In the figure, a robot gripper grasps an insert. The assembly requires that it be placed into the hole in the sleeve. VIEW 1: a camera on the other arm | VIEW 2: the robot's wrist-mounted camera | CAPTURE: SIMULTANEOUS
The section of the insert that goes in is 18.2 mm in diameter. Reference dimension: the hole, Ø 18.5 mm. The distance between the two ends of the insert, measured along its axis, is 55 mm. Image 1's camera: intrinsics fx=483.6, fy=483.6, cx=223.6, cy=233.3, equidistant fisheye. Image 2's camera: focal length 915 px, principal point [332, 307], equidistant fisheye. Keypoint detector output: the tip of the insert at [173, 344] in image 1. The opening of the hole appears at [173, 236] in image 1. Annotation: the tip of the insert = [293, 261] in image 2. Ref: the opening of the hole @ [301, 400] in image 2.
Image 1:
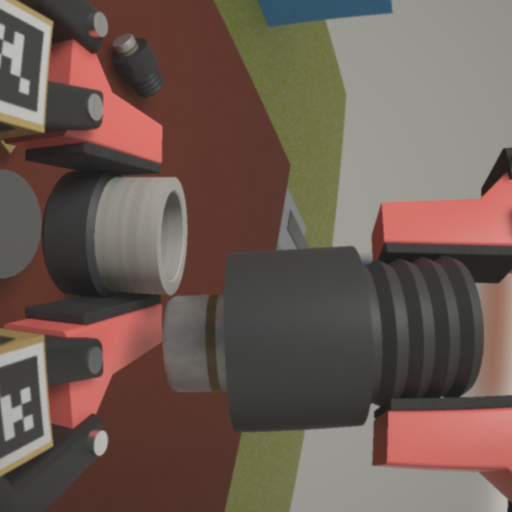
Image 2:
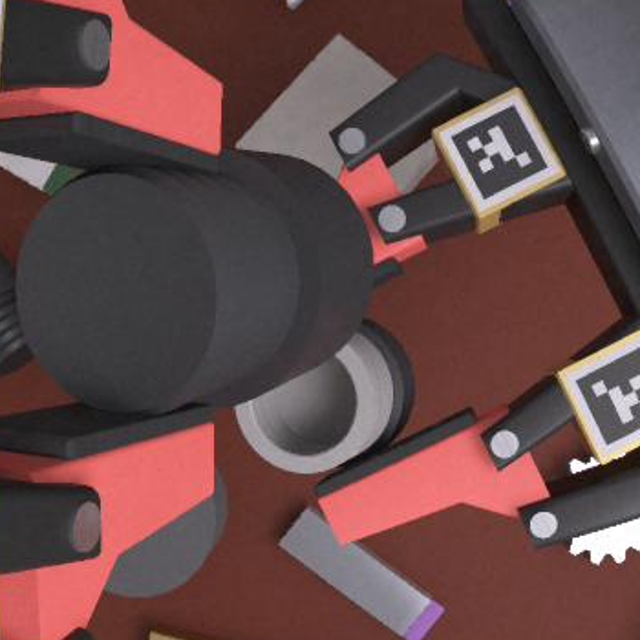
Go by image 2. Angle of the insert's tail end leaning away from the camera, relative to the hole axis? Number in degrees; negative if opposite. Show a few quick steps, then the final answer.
If it were straight, the insert would be seen about 21° from end-on
It's seen about 21° from end-on
Its tail end leans 21 - 21 = 0°
Answer: 0

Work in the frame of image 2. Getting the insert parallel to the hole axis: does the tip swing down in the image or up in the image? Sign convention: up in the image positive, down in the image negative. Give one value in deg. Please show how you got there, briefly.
Tip at [293, 261]
50 mm back along its center line: [131, 290]
If it were straight, that would be at [133, 244]
The difference has a component of 44.6 px down in the image
At about 9.03 px/mm, that's 44.6 / 9.03 = 4.9 mm
Its tail end leans asin(4.9 / 50) = 6° that way, so its tip points up in the image
Answer: -6
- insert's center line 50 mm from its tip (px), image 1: [435, 328]
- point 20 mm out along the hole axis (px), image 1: [270, 239]
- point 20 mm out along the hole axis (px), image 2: [253, 414]
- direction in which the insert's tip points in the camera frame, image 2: [0.32, -0.11, 0.94]
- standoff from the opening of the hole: 3.0 mm
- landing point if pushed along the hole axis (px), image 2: [300, 261]
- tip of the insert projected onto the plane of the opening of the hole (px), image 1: [158, 342]

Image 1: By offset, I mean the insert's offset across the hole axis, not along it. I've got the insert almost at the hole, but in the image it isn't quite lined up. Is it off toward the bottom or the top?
bottom

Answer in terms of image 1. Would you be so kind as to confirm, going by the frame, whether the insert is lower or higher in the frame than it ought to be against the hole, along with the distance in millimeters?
Lower, 21.4 mm
